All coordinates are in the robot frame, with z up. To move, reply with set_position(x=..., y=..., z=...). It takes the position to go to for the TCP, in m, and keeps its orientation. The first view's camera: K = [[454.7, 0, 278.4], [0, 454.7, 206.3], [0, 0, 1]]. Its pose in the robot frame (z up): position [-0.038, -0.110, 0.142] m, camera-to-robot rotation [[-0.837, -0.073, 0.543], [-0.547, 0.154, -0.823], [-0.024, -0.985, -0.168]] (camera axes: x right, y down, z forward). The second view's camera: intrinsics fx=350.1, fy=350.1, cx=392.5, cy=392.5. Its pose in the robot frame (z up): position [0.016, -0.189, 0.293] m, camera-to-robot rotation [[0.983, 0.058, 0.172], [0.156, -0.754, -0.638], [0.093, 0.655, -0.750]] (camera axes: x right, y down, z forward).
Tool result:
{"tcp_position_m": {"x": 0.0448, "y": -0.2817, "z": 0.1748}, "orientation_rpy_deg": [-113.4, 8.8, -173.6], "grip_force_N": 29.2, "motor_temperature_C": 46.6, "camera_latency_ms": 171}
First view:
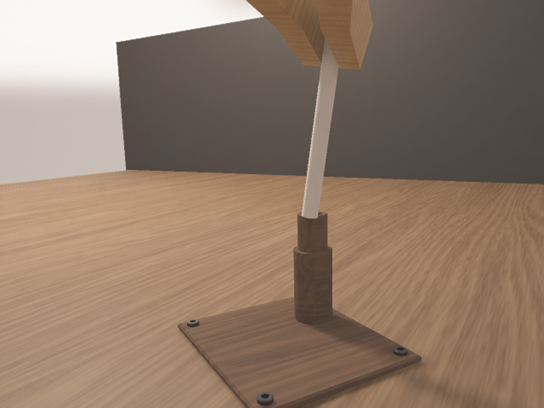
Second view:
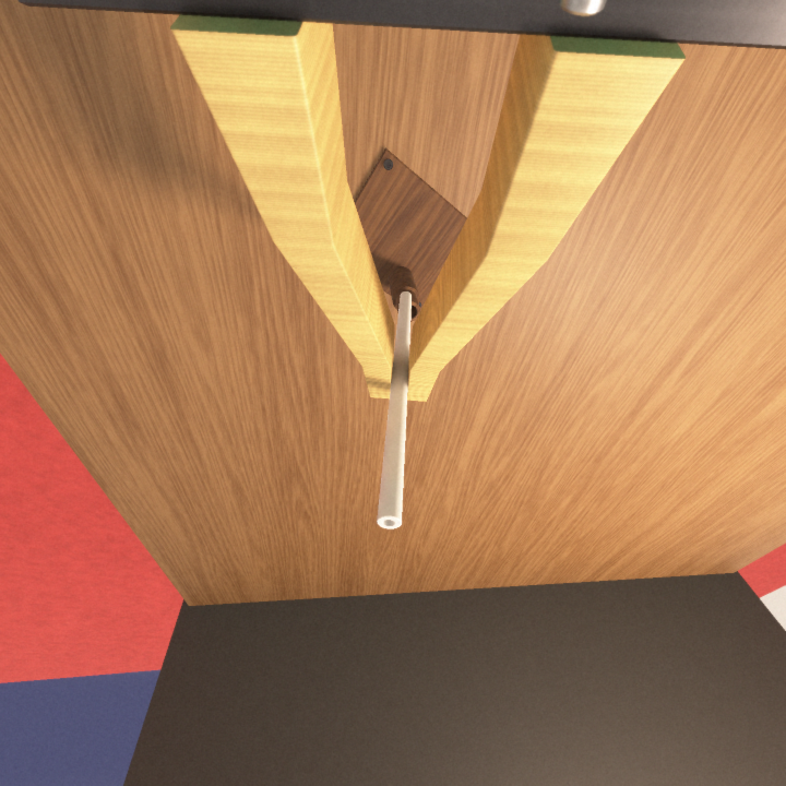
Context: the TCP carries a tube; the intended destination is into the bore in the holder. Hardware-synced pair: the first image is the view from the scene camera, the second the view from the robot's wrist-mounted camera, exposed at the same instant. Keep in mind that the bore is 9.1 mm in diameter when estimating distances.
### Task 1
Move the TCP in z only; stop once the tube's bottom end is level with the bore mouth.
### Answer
set_position(x=0.0448, y=-0.2817, z=0.1741)

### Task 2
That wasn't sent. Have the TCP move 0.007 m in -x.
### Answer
set_position(x=0.0378, y=-0.2817, z=0.1748)
